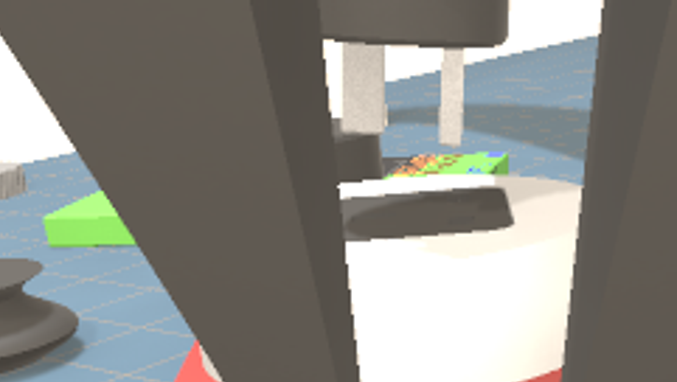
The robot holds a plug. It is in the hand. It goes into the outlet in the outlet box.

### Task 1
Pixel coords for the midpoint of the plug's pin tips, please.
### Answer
[401, 135]
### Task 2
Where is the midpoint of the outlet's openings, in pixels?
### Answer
[411, 212]
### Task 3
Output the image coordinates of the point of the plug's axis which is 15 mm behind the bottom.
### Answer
[403, 46]
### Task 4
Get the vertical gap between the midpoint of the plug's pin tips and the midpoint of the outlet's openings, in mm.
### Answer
14
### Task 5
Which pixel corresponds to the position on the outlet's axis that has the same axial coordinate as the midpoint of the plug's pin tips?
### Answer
[404, 135]
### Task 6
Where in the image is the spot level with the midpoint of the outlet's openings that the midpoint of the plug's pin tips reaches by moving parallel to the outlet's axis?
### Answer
[408, 212]
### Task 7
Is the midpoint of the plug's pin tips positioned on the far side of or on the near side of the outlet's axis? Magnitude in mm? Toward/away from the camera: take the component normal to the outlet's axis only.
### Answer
Unclear from this view: probably between 3 mm to the near side and 9 mm to the far side. I'd look again from closer, or from another side.
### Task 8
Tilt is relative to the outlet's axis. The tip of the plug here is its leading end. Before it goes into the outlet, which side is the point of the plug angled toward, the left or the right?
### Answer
It's angled toward the left.
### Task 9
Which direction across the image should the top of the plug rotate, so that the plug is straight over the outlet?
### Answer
Left
